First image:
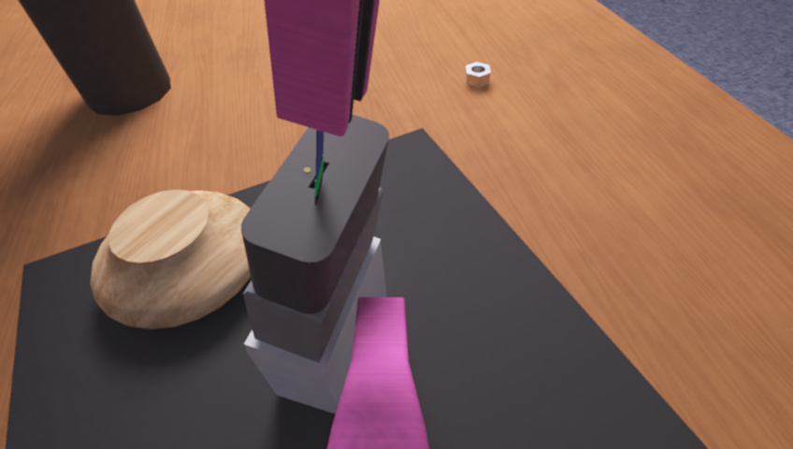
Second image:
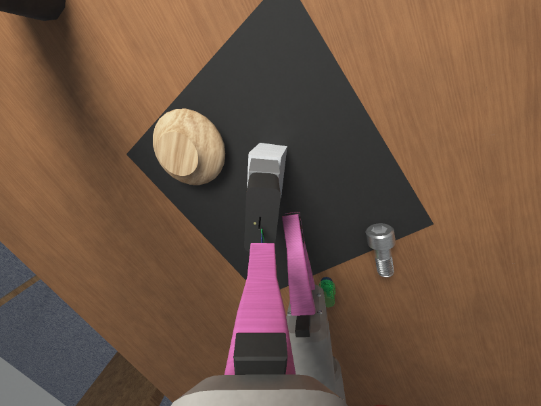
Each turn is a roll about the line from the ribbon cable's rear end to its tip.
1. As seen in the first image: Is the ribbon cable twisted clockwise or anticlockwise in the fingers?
Anticlockwise
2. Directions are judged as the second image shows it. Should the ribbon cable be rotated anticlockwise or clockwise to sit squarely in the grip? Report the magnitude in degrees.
Clockwise, 10°
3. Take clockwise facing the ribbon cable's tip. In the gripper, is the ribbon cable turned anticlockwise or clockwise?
Clockwise
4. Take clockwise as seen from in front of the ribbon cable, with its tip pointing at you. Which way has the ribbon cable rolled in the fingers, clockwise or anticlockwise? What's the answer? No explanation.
Clockwise
